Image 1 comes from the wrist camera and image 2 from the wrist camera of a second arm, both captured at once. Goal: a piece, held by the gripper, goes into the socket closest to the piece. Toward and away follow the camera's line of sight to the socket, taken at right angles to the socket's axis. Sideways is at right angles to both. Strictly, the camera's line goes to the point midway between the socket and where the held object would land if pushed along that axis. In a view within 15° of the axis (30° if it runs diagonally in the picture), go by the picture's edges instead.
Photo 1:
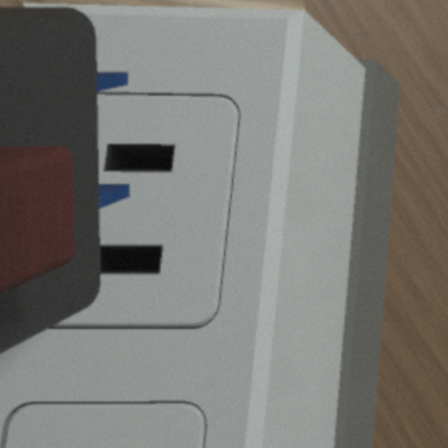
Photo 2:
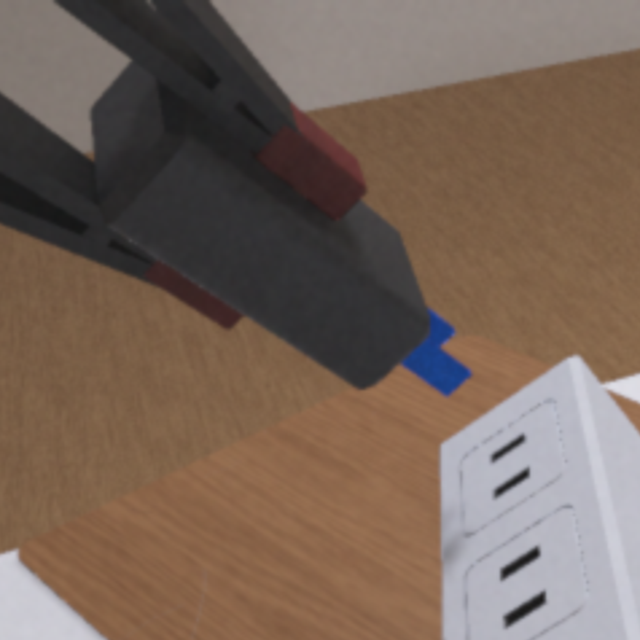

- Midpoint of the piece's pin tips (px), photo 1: (103, 134)
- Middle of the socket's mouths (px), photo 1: (133, 208)
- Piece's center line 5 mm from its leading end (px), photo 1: (79, 140)
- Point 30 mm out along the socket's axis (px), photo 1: (29, 186)
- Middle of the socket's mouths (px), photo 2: (509, 465)
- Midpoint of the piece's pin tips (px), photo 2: (452, 362)
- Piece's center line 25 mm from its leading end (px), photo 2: (345, 283)
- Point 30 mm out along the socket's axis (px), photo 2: (402, 346)
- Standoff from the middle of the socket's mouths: 20.0 mm
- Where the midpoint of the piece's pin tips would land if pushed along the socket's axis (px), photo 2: (519, 439)
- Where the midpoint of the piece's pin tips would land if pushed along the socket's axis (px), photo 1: (163, 154)

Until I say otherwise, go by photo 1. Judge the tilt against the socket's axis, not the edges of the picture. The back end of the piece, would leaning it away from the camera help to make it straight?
No

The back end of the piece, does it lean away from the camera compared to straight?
Yes

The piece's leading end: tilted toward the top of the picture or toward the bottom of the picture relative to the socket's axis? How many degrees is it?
17° up

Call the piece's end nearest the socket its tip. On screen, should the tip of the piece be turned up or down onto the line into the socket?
down

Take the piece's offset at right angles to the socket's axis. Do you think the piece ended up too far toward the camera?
Yes

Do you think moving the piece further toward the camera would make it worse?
Yes

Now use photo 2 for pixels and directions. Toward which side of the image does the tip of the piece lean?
Right

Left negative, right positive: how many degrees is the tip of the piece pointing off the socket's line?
11°
